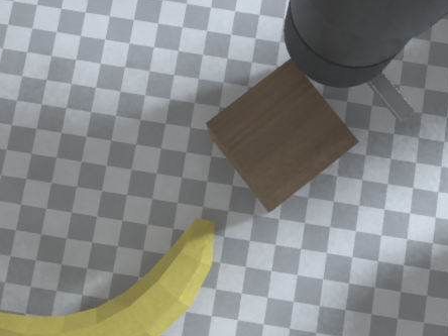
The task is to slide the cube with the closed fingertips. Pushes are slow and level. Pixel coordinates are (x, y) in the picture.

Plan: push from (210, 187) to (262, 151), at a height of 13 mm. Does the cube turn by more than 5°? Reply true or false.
false
